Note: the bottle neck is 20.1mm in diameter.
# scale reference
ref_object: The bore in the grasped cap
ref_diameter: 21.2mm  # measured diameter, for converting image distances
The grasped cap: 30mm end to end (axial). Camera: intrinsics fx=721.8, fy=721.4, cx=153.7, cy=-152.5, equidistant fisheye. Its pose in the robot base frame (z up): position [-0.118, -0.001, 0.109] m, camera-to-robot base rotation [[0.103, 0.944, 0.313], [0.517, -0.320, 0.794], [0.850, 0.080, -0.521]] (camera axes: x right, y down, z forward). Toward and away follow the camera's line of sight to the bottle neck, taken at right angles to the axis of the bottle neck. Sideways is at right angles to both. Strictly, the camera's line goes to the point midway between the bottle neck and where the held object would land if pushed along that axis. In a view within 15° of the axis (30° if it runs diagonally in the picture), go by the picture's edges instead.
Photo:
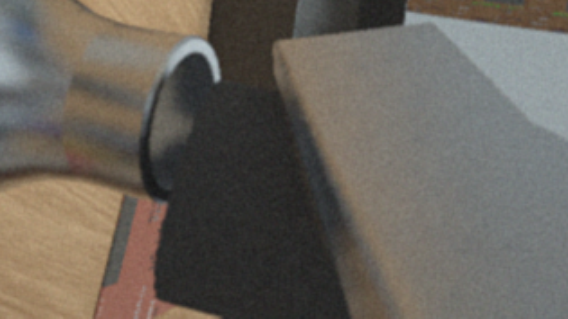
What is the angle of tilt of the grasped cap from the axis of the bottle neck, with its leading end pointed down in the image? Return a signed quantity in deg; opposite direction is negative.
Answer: -1.5
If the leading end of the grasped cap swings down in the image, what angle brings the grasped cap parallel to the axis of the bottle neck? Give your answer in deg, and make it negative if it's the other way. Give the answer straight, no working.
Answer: 1.5
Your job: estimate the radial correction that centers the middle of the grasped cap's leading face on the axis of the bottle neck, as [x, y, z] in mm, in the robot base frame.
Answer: [-5.3, 5.5, -0.5]
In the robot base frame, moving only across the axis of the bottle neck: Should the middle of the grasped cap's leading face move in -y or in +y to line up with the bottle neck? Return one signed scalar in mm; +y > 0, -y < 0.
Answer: 5
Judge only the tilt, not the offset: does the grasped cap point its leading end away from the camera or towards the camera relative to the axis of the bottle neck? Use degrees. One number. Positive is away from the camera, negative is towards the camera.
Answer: -12.3
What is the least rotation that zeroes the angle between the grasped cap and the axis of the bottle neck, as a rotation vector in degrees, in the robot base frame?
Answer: [7, -10, 1]
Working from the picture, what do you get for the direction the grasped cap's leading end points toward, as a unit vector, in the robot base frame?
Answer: [-0.13, -0.19, -0.97]
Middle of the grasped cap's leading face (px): (193, 190)
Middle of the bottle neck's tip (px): (185, 121)
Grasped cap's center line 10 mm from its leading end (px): (281, 211)
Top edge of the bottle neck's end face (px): (204, 41)
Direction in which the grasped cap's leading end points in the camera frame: [-0.94, -0.14, 0.31]
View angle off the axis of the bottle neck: 66.3°
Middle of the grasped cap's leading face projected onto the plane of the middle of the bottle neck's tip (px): (170, 185)
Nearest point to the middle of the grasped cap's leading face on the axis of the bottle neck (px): (209, 126)
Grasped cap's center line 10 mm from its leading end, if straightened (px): (279, 210)
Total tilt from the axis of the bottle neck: 12.4°
